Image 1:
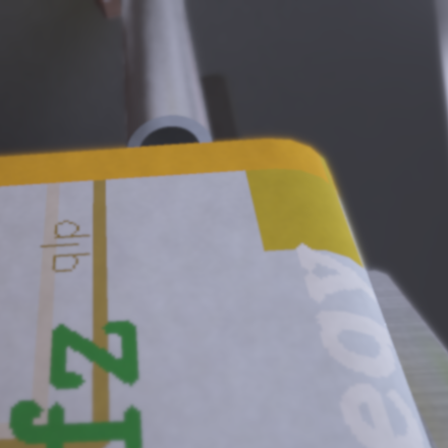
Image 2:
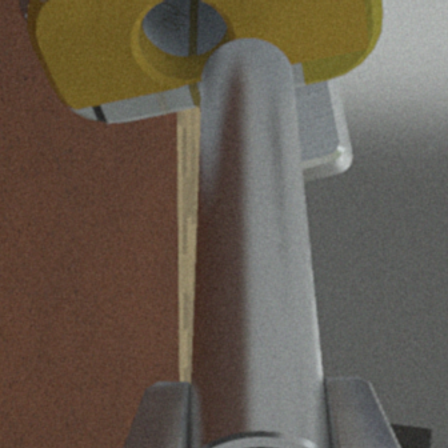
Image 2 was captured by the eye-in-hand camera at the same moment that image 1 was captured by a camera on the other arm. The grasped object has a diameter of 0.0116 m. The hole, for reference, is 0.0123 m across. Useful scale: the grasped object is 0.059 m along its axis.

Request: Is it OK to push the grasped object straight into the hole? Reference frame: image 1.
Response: No. Tilt the grasped object's tail end 4 deg to the near side, pivoting on its leading end. Move the grasped object 8.3 mm left and 1.1 mm to the far side. Then guide it straight in.
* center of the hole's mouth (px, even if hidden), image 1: (109, 212)
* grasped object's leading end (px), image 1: (169, 153)
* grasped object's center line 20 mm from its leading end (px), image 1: (161, 79)
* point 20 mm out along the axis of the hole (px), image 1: (107, 117)
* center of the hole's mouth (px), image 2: (183, 44)
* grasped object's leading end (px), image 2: (247, 81)
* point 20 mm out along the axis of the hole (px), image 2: (179, 140)
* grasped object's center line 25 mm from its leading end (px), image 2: (251, 207)
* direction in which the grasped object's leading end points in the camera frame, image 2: [0.01, -0.76, 0.65]
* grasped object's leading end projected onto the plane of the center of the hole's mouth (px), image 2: (245, 39)
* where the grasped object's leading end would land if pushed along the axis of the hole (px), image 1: (175, 201)
